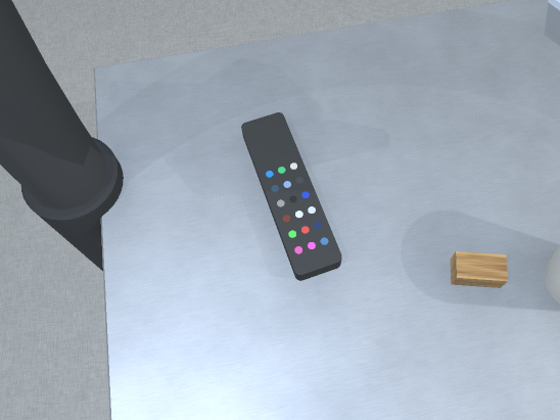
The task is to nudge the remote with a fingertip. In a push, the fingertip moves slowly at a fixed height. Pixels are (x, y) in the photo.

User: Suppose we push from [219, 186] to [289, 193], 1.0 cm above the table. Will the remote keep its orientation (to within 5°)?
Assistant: Yes.

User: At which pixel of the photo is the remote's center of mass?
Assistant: [289, 192]
